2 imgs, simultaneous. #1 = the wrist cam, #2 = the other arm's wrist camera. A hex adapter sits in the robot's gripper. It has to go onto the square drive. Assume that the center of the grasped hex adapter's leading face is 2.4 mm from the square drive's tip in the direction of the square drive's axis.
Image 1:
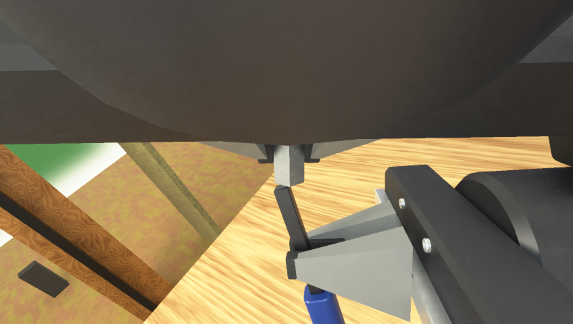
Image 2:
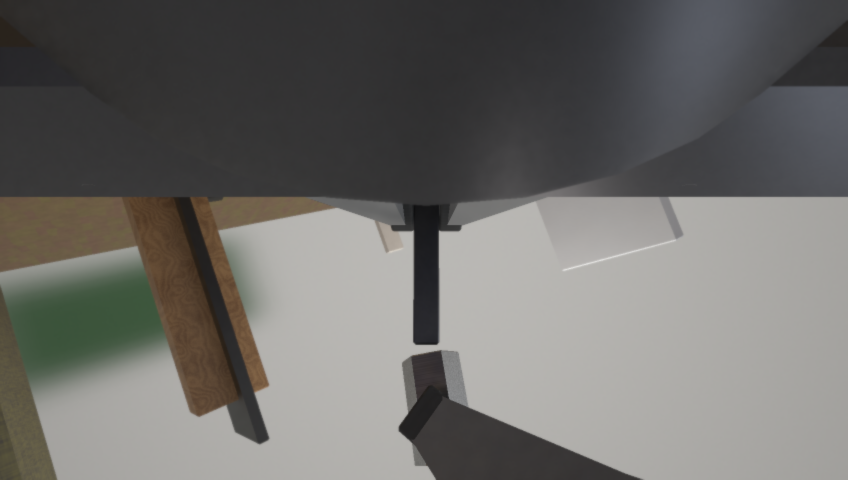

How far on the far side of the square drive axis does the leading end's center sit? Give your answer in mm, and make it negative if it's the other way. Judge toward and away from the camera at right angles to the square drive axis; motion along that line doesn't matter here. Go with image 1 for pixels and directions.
-1.9
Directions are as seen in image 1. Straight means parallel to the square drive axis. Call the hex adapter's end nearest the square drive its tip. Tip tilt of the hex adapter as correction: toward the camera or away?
As correction, the tip should be tilted 14° toward the camera.
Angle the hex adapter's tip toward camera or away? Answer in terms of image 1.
toward
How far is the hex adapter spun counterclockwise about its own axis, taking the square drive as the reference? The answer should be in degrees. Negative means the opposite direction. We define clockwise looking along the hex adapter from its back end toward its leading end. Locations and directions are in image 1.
8
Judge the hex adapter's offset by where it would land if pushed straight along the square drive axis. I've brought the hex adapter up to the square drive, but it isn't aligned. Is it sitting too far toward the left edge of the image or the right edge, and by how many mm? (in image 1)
The right edge, 4.1 mm
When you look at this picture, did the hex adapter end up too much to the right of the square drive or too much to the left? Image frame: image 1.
right
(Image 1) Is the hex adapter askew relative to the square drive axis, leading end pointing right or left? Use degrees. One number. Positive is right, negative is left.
-15
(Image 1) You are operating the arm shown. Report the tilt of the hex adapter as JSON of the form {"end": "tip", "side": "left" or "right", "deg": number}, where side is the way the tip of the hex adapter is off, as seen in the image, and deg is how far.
{"end": "tip", "side": "left", "deg": 15}
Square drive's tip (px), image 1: (281, 186)
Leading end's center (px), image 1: (289, 179)
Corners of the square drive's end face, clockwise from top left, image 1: (276, 185), (287, 182), (286, 186), (274, 190)
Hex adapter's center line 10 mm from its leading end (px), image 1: (288, 157)
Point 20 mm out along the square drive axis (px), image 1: (265, 141)
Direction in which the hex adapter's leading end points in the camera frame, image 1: [0.01, 0.88, 0.47]
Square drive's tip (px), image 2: (426, 343)
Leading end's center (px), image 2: (429, 356)
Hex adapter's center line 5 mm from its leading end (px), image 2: (433, 378)
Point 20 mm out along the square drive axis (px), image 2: (426, 427)
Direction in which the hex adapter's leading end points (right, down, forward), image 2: [-0.15, -0.90, 0.40]
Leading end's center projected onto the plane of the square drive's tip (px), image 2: (429, 346)
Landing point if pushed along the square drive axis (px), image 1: (290, 184)
